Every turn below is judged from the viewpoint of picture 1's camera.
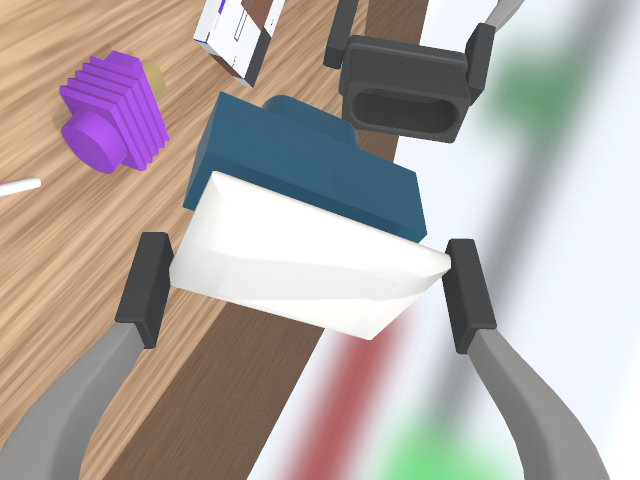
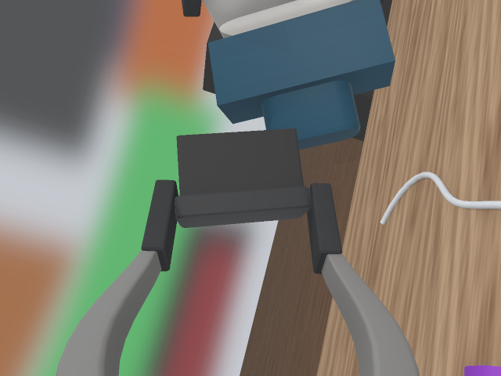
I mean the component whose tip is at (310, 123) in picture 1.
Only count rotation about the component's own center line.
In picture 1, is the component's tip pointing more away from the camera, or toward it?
Away
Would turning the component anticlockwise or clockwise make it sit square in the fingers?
Anticlockwise
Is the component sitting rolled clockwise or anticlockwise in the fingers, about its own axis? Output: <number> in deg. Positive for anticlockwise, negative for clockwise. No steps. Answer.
-25
